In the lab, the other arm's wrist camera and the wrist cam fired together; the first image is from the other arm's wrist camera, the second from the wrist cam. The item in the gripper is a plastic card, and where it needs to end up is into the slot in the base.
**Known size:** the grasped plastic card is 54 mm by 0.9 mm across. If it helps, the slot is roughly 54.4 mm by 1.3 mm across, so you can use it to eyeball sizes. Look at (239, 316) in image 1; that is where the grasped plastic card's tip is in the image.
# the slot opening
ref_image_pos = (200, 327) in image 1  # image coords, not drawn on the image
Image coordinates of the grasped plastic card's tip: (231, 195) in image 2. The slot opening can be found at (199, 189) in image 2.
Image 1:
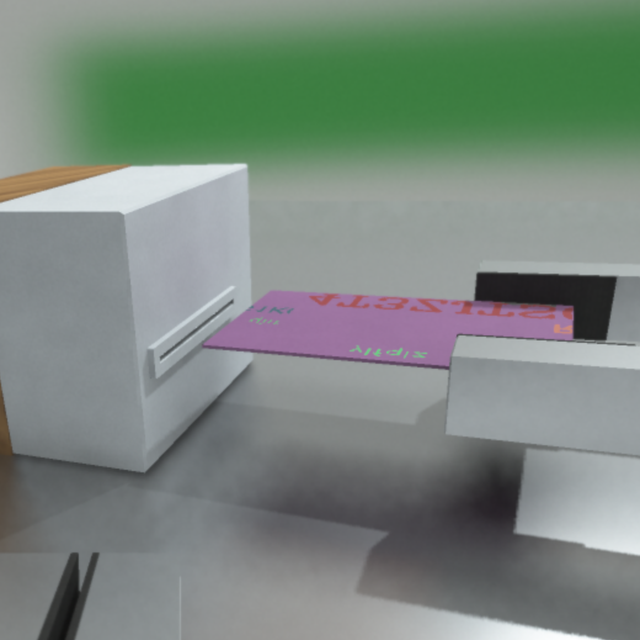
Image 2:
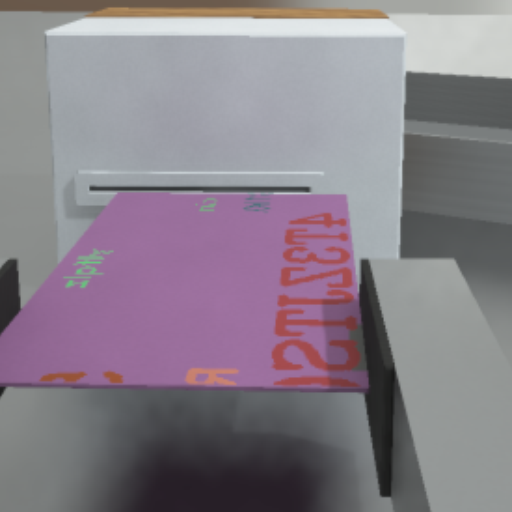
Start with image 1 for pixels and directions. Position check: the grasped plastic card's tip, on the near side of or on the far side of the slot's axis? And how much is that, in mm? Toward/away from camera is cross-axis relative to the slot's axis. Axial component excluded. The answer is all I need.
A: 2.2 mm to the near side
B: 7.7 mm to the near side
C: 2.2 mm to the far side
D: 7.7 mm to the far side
D
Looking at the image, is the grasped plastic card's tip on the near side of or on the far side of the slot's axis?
far side
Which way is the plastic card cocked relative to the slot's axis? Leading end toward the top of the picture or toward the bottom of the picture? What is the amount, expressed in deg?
up, 1 degree
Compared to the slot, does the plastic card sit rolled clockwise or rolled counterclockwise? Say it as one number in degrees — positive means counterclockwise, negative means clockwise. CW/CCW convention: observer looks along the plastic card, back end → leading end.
0
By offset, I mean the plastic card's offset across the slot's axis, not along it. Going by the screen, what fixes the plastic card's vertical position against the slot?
Bring it lower
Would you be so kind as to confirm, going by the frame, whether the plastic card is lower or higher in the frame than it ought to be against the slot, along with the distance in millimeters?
Higher, 3.9 mm
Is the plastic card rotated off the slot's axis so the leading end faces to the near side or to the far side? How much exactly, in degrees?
far side, 2 degrees
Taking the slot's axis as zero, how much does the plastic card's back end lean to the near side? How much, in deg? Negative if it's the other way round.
2
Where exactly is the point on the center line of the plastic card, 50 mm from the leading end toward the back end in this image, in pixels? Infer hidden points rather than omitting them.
(418, 328)
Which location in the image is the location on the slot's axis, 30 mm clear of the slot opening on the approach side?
(304, 334)
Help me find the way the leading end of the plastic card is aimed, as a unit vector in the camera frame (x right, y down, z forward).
[-0.90, -0.12, 0.41]
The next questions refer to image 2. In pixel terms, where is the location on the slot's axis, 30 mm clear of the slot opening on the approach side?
(183, 231)
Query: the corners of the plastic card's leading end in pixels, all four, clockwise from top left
(123, 192), (340, 194), (340, 197), (123, 195)
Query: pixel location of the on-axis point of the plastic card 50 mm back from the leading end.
(202, 279)
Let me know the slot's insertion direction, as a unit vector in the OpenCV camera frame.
[0.00, -0.21, 0.98]
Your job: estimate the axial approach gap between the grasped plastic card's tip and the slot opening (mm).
8.7 mm
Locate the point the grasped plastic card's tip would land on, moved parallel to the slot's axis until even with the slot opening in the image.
(234, 184)
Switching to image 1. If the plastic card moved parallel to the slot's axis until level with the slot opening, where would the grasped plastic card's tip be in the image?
(211, 314)
